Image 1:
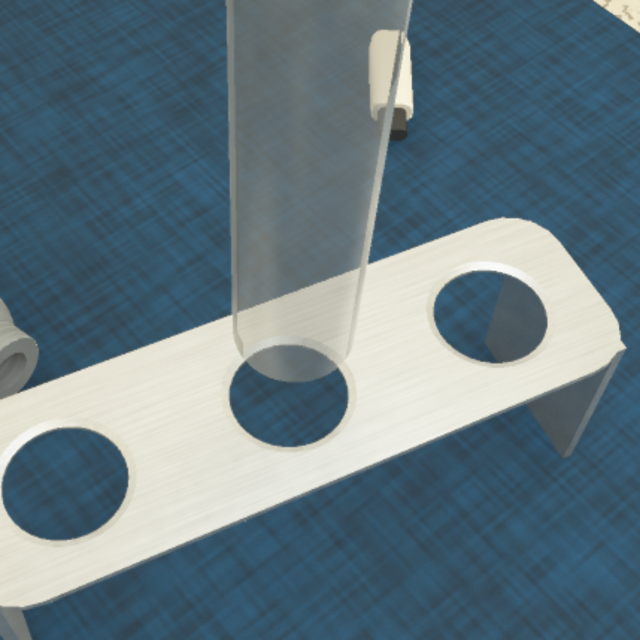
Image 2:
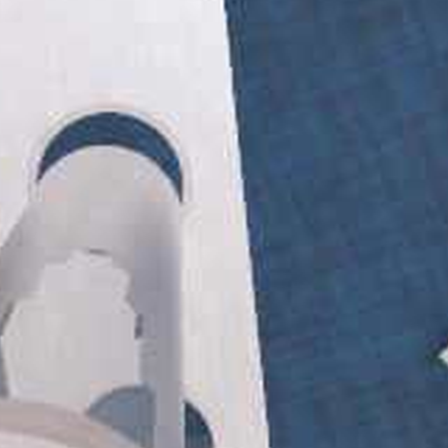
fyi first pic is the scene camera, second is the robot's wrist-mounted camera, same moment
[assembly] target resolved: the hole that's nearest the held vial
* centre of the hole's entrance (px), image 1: [288, 392]
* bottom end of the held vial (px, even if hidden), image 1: [293, 331]
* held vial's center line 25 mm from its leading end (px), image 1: [298, 266]
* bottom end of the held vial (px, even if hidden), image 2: [104, 220]
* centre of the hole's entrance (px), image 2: [108, 186]
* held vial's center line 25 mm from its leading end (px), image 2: [96, 254]
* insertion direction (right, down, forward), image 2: [0.18, -0.28, 0.94]
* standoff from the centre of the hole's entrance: 30 mm
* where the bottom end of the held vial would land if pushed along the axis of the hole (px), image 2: [120, 186]
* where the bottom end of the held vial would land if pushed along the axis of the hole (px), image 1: [291, 399]
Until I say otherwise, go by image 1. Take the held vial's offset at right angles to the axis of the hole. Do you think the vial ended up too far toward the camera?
Yes
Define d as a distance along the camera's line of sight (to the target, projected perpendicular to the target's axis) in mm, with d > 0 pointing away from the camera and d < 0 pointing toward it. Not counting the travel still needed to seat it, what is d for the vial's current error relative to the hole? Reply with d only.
-2
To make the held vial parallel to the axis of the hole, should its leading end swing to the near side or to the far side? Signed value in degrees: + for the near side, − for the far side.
2
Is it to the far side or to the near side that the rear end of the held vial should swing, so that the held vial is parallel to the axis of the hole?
far side
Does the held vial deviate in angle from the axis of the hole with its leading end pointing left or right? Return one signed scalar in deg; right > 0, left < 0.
-1
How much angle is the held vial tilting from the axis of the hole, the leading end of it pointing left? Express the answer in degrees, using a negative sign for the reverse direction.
1
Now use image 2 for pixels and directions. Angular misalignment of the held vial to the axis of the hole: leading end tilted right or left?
left
